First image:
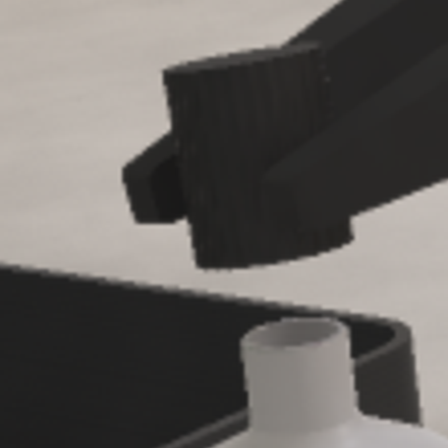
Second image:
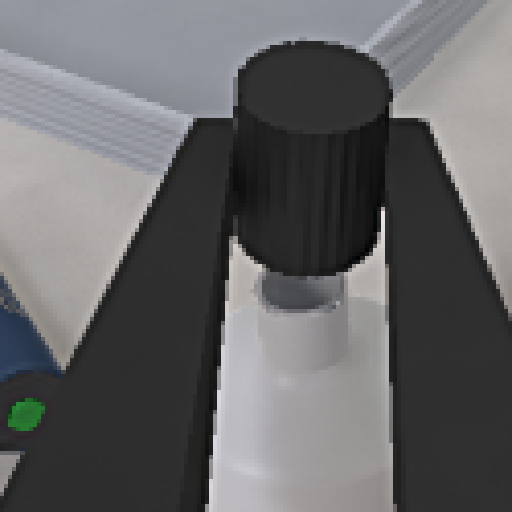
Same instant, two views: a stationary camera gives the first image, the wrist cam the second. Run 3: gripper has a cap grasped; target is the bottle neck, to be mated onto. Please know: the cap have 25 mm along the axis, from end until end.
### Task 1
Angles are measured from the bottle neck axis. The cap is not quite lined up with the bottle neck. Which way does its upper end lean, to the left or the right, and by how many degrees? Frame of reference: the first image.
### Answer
To the left, 2°
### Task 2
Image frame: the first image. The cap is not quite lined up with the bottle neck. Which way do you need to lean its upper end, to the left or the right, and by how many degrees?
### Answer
To the right, 2°
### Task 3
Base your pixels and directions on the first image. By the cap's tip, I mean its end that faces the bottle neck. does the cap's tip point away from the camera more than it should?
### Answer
no
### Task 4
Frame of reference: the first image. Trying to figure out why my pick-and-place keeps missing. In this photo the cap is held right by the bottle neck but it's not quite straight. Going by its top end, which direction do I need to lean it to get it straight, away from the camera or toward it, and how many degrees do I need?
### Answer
Toward the camera, 6°
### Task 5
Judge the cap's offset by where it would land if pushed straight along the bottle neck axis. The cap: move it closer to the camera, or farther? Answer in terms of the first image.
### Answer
Closer
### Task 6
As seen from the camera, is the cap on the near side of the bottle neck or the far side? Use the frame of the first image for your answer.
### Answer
far
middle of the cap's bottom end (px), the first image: (274, 251)
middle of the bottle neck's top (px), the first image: (294, 333)
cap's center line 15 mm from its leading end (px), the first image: (254, 134)
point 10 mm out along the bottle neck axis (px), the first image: (284, 257)
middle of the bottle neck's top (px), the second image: (300, 284)
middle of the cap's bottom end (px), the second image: (306, 227)
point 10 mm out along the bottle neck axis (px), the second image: (295, 231)
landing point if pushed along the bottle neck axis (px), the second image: (311, 284)
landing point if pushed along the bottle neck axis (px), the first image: (285, 332)
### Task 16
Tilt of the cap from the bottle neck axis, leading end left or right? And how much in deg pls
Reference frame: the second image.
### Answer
6° left
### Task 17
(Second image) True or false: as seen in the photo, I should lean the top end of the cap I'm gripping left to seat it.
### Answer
True
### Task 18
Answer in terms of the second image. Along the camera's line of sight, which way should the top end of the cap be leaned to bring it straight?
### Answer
Away from the camera
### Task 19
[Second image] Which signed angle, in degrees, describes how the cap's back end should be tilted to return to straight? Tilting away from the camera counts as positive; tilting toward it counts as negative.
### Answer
+3°
